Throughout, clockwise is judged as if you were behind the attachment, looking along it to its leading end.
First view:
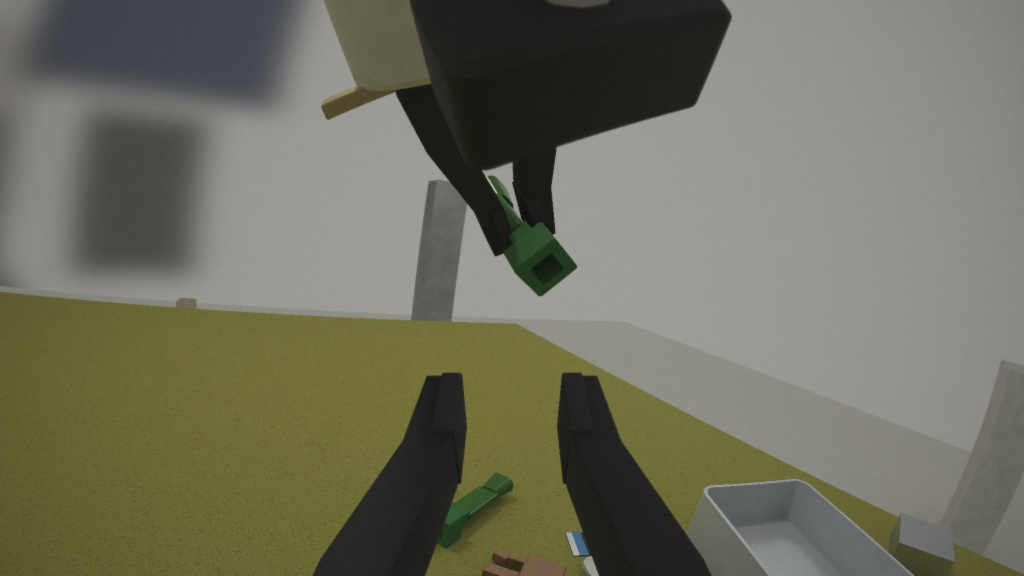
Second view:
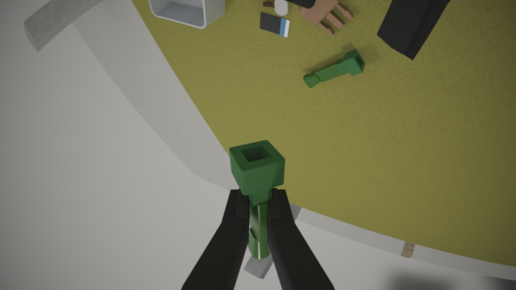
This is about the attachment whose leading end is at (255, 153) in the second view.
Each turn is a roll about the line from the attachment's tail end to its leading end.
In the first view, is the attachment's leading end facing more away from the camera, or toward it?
Toward
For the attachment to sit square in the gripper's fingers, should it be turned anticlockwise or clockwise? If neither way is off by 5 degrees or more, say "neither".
Anticlockwise
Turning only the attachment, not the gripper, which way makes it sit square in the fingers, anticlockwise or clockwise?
Anticlockwise
